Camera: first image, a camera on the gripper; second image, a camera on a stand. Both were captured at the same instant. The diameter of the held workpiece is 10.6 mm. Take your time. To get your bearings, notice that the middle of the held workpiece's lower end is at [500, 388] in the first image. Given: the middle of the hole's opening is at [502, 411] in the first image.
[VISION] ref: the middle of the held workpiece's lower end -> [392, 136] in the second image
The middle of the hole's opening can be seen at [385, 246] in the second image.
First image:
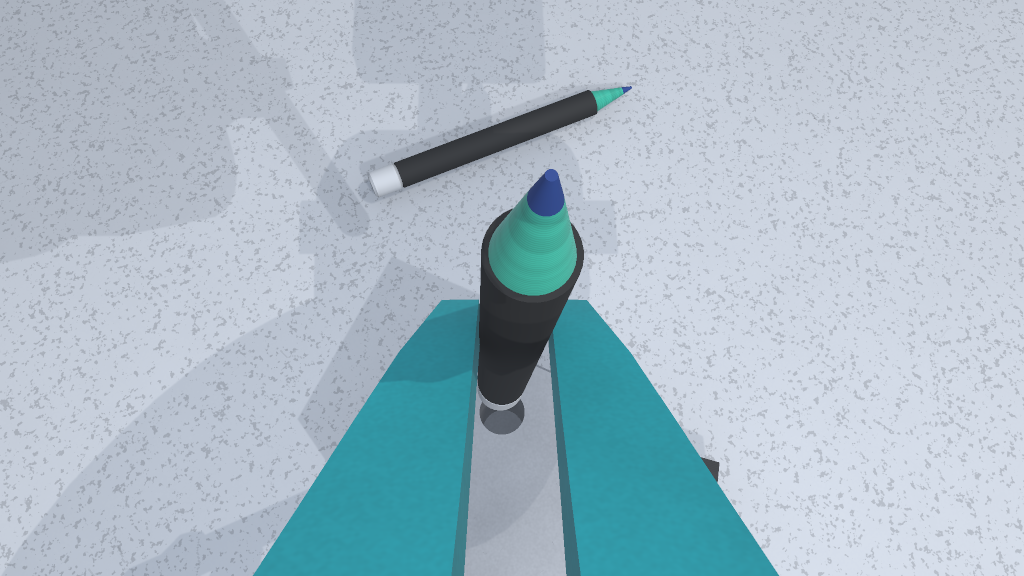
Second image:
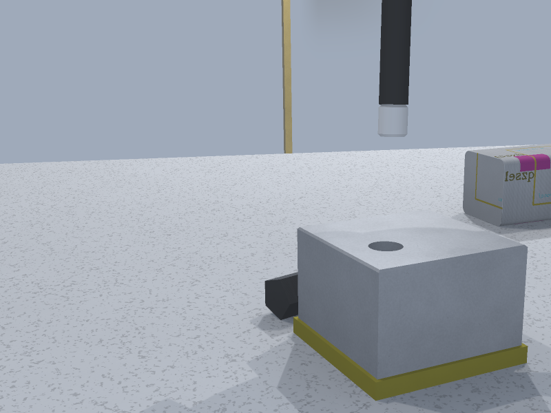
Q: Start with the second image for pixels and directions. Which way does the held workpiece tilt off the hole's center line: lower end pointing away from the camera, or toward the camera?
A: toward
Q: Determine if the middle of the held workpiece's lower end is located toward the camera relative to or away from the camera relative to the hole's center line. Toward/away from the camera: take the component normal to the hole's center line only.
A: away
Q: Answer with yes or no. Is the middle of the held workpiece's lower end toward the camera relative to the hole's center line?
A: no
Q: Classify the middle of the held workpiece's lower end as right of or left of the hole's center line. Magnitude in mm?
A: 2 mm right
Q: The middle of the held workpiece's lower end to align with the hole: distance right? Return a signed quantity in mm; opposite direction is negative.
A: -2
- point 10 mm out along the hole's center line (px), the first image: [501, 404]
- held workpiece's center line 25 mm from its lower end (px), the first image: [504, 370]
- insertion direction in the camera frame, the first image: [0.00, 0.38, 0.93]
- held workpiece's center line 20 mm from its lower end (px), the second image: [394, 80]
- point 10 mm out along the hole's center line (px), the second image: [386, 220]
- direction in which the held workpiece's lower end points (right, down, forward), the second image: [-0.01, 0.99, 0.13]
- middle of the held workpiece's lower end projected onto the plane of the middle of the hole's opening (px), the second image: [390, 244]
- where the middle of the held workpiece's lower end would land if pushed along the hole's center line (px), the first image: [502, 423]
